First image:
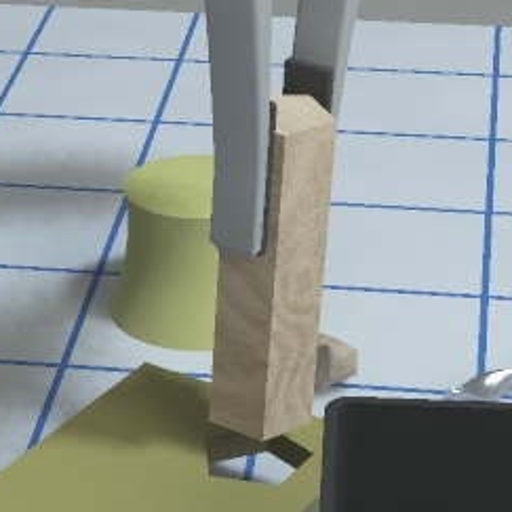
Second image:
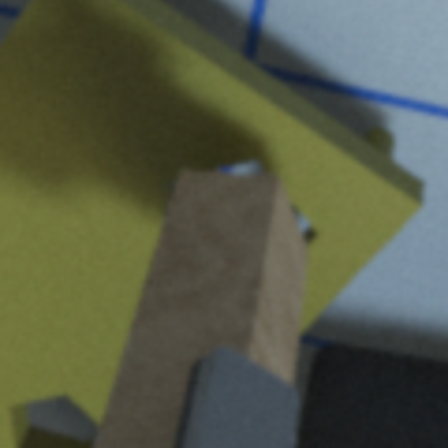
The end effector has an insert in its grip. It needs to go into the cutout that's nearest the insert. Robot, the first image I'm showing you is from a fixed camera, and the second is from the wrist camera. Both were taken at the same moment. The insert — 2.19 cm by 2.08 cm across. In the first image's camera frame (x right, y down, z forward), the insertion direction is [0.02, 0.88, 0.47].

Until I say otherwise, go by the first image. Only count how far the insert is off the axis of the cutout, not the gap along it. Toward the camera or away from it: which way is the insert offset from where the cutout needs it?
Away
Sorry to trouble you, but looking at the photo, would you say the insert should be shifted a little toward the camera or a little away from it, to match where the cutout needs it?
toward
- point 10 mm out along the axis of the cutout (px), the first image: (255, 415)
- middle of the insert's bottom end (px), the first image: (258, 413)
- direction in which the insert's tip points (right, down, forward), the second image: [0.00, -0.49, 0.87]
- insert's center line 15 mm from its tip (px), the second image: (217, 293)
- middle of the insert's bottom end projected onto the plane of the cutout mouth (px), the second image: (240, 199)
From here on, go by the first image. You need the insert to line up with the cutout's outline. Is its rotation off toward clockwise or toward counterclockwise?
It's off toward clockwise.
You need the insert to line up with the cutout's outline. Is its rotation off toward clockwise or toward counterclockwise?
It's off toward clockwise.
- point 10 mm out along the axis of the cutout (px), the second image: (221, 270)
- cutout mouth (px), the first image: (254, 455)
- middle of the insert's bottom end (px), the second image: (231, 228)
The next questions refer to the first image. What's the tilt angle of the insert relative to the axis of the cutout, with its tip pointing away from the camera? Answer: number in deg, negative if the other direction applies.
0
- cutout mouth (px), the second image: (233, 229)
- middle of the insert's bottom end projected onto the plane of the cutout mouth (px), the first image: (258, 442)
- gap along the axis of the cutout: 7.2 mm
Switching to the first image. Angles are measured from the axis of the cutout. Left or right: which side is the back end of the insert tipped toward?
Right
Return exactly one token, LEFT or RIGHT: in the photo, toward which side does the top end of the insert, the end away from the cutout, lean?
RIGHT
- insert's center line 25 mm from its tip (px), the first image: (266, 311)
